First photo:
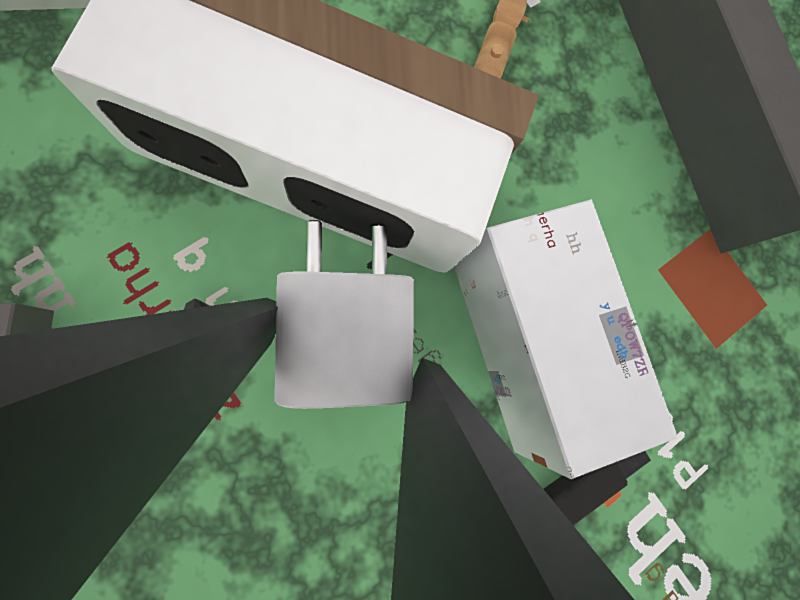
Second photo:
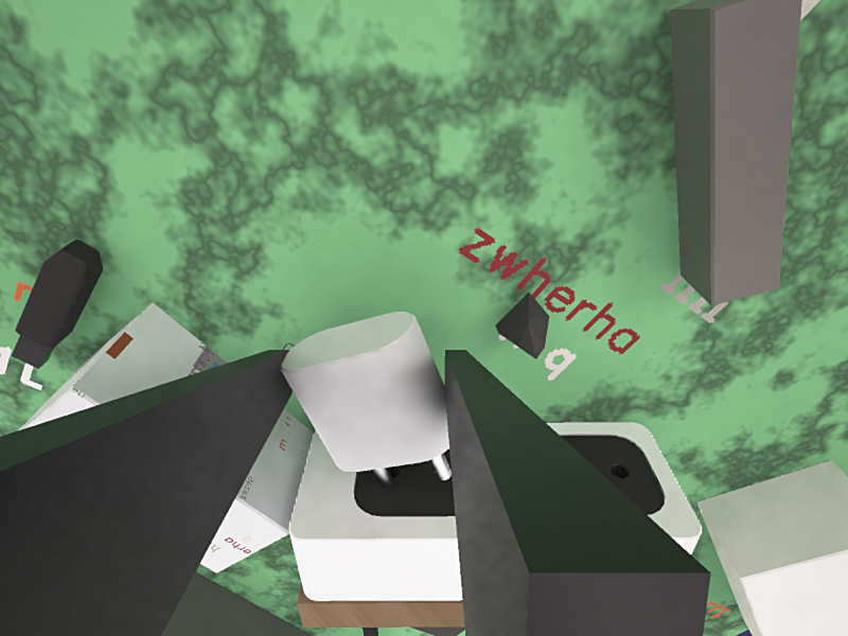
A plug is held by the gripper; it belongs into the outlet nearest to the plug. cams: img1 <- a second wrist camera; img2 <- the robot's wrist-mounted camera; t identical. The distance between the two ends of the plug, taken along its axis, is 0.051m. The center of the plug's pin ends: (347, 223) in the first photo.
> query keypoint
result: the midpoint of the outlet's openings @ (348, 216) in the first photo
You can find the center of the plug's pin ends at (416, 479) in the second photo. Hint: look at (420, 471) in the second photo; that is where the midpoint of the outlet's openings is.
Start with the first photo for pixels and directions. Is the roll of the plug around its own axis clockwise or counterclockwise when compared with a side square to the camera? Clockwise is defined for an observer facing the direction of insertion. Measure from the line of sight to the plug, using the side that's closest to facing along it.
Clockwise
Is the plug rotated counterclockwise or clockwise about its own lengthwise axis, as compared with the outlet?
Clockwise
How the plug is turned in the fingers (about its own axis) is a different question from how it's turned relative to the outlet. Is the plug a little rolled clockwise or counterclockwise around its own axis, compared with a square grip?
Clockwise
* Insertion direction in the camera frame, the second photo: [0.01, 0.85, 0.52]
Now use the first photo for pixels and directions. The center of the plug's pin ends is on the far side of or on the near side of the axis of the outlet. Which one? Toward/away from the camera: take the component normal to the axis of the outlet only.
Near side
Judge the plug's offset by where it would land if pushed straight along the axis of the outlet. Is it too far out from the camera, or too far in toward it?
Too far in toward the camera, 6.7 mm.
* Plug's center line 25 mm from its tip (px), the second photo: (383, 415)
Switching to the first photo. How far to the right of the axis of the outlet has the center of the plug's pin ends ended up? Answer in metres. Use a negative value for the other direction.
0.0005
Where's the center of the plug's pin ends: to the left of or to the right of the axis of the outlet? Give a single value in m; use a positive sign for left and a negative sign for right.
-0.0005
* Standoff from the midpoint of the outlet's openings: 0.0041 m
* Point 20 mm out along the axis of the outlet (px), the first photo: (324, 276)
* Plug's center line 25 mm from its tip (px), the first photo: (346, 309)
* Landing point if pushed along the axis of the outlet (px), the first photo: (352, 210)
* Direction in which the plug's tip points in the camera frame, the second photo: [0.35, 0.85, 0.39]
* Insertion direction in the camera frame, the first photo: [0.34, -0.92, 0.18]
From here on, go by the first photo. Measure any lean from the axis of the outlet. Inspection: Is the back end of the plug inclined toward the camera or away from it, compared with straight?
The back end is inclined 5° away from the camera.
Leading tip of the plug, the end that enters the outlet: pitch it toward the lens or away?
Away
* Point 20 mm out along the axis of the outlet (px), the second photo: (419, 425)
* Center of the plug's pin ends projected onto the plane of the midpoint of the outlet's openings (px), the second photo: (416, 489)
